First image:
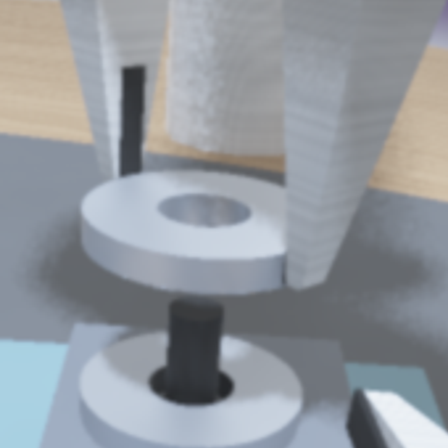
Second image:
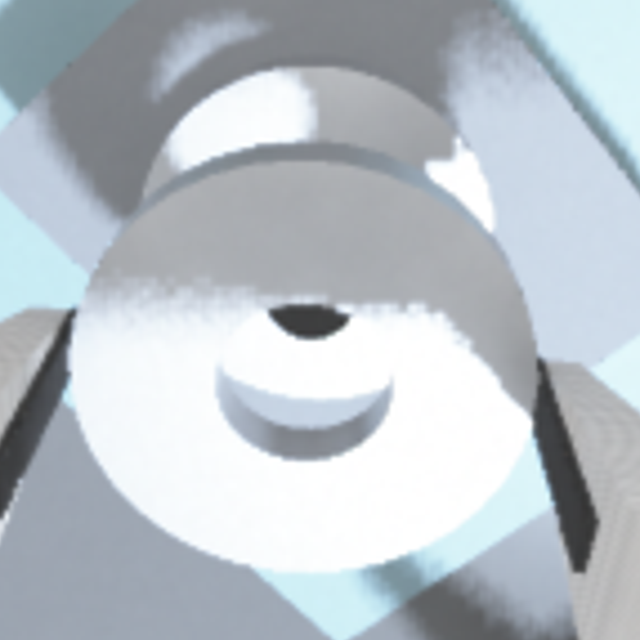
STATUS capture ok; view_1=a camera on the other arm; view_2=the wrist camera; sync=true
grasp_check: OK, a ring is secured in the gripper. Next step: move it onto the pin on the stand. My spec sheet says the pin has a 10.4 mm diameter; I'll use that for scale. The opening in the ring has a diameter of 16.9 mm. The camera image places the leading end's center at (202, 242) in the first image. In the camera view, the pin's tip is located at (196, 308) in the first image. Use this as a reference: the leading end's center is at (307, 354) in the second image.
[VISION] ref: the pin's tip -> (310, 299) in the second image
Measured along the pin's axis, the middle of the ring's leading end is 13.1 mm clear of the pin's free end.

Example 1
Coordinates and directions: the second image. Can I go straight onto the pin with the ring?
Yes. It's lined up and straight, so guide it straight on.
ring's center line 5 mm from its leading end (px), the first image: (204, 216)
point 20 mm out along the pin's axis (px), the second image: (302, 389)
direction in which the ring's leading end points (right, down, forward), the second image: [-0.01, -0.45, 0.89]
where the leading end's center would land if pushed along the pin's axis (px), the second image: (312, 299)
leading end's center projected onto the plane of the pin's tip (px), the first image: (197, 308)
